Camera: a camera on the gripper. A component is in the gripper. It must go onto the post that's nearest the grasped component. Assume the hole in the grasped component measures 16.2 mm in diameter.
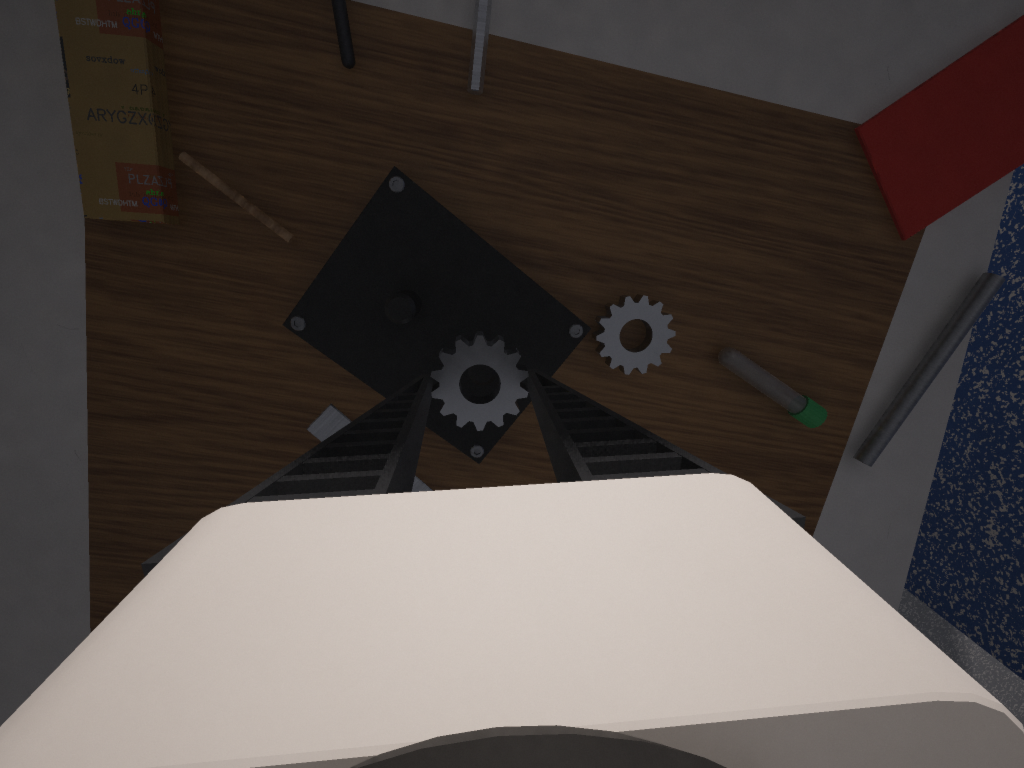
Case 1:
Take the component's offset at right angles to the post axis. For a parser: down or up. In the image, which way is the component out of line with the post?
down

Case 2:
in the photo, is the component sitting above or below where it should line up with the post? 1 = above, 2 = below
2

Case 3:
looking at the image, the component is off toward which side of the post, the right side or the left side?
the left side

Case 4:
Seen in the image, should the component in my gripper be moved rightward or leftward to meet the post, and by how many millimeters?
Rightward, 1.3 mm
